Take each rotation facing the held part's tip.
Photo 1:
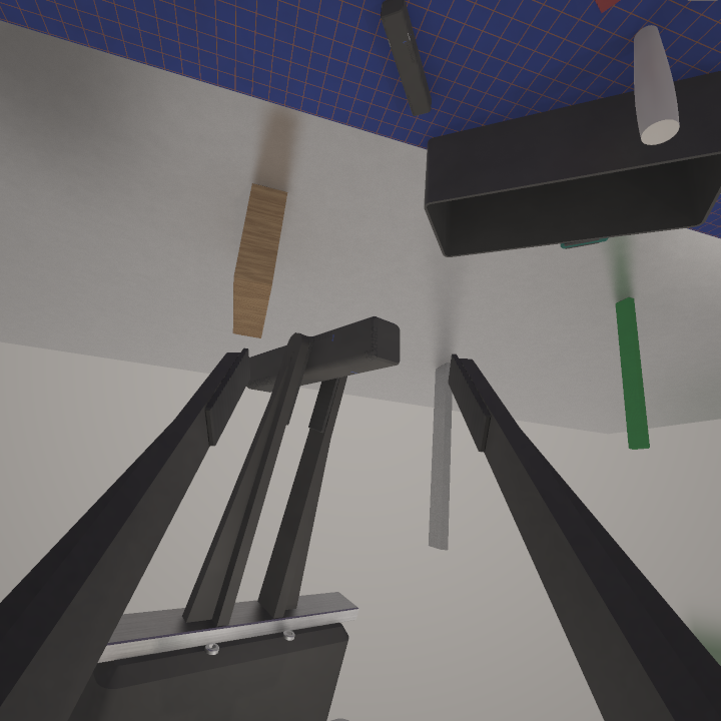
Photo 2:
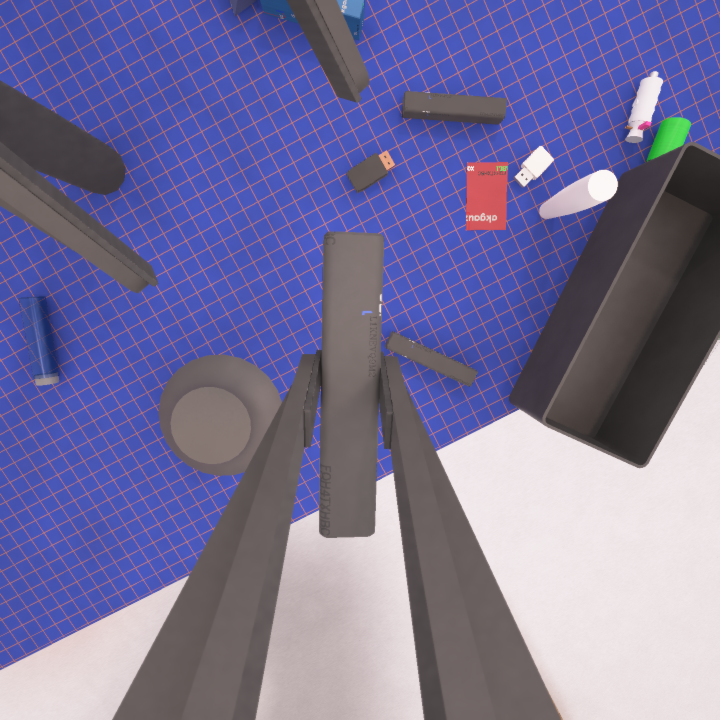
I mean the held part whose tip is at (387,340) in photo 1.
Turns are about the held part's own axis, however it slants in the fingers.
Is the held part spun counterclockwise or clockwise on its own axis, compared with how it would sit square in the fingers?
counterclockwise
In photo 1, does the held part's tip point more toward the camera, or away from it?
toward
